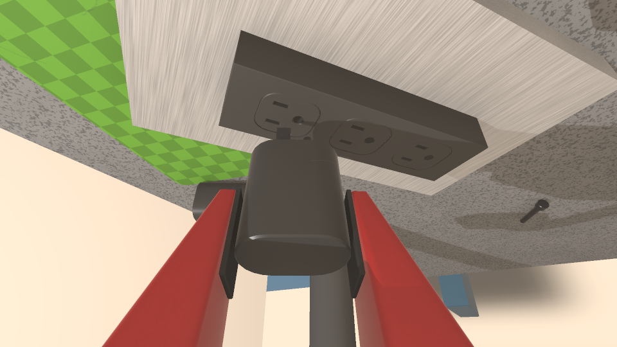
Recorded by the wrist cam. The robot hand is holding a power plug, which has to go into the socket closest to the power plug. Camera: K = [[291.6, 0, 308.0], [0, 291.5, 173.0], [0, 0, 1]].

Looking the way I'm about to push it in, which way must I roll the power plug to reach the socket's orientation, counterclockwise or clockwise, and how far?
Clockwise, 20°.

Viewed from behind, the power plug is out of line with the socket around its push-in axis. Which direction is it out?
Counterclockwise

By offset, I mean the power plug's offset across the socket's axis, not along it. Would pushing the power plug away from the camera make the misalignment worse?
Yes

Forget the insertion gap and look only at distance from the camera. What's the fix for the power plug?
Move it toward the camera.

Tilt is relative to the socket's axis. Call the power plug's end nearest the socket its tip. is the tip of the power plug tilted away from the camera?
yes

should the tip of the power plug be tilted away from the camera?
no

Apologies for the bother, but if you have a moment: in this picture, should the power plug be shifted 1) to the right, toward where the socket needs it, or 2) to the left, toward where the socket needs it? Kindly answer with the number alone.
2
